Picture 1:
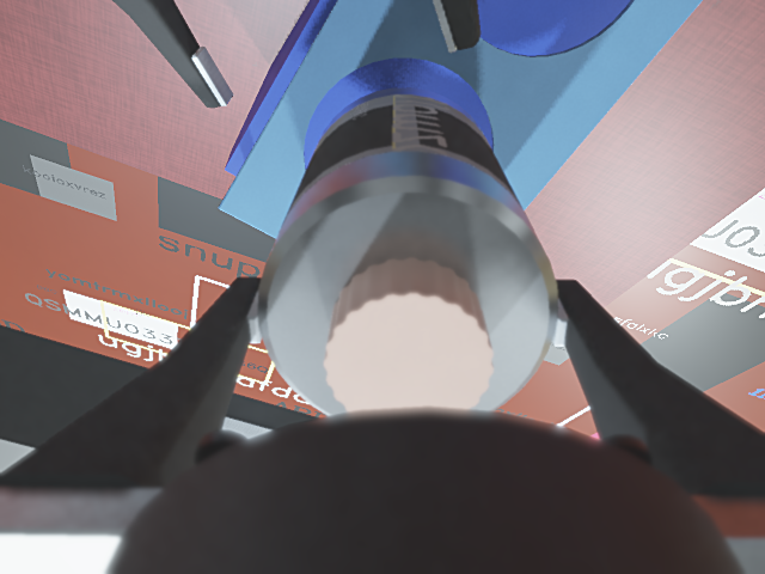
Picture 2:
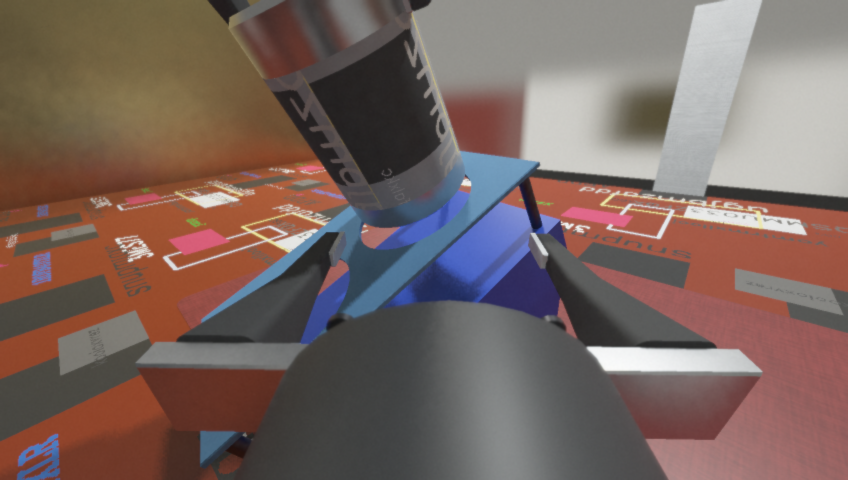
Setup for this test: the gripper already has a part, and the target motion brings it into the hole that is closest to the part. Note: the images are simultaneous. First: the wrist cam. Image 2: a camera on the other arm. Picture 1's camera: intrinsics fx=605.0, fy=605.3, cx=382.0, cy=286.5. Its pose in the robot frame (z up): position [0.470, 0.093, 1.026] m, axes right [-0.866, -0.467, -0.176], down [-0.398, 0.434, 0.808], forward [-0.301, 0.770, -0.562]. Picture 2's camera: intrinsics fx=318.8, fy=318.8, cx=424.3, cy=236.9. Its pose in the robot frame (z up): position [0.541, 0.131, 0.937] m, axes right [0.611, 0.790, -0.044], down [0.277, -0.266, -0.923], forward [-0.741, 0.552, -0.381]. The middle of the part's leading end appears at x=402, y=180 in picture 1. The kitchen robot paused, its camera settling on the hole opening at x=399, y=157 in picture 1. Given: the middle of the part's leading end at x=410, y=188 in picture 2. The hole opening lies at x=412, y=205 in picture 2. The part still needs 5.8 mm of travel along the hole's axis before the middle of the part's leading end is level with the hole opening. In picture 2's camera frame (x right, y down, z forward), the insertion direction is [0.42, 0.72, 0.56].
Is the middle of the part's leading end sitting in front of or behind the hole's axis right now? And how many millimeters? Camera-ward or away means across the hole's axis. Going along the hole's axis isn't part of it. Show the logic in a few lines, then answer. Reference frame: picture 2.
Picture 2: leading end at x=410, y=188, hole at x=412, y=205
Picture 1: leading end at x=402, y=180, hole at x=399, y=157
Let g be the gap along the axis, d the offset away from picture 2's camera, and s the offset to the right in picture 2
s ≈ 2.7 mm
In picture 2 it looks 7.0 mm out along the axis: 0.88 g + 0.47 d = 7.0
In picture 1 it looks 6.5 mm out along the axis: 0.37 g + 0.88 d + 0.3 s = 6.5
Solving: g = 5.8 mm, d = 4.0 mm
So: behind, 4.0 mm

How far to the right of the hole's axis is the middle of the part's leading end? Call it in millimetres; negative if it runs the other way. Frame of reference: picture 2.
2.7

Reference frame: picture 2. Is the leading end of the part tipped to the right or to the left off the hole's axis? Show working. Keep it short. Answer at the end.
Leading end at x=410, y=188
50 mm back along its center line: x=355, y=78
If it were straight, that would be at x=349, y=78
The difference has a component of 4.9 px to the right
At about 2.82 px/mm, that's 4.9 / 2.82 = 1.7 mm
Its back end leans asin(1.7 / 50) = 2° that way, so its leading end points to the left
So: left

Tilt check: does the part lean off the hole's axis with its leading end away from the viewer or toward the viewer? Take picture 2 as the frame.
away
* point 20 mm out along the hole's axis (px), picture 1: x=407, y=184
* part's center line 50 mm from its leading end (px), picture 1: x=404, y=254
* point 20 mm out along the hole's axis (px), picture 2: x=391, y=168
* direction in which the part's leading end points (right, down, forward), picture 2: [0.35, 0.66, 0.66]
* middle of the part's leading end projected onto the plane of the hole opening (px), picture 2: x=415, y=198
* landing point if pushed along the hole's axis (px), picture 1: x=400, y=172
